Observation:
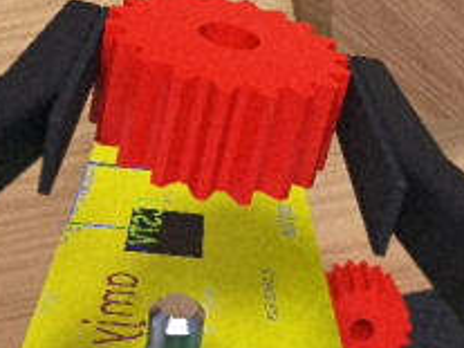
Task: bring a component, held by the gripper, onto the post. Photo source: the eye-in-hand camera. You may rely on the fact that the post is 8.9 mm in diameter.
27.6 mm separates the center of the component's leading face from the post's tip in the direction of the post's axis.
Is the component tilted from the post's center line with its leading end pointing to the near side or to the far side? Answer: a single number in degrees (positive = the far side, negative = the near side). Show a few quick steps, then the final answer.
Leading end at [208, 128]
10 mm back along its center line: [221, 69]
If it were straight, that would be at [215, 66]
The difference has a component of 1.5 px to the near side
At about 2.39 px/mm, that's 1.5 / 2.39 = 0.6 mm
Its tail end leans asin(0.6 / 10) = 3° that way, so its leading end points to the far side
Answer: 3
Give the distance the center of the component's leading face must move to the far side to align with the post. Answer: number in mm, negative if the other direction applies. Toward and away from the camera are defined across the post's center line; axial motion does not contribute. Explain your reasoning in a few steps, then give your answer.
Leading end at [208, 128], post at [178, 305]
Gap along the axis ≈ 27.6 mm
Pushed straight on, it lands at [188, 290]
Its miss has a component of 16.4 px to the far side
Scale that way ≈ 4.35 px/mm
Offset = 16.4 / 4.35 = 3.8 mm
Answer: -3.8
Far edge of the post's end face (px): [179, 292]
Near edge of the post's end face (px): [176, 318]
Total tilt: 7°
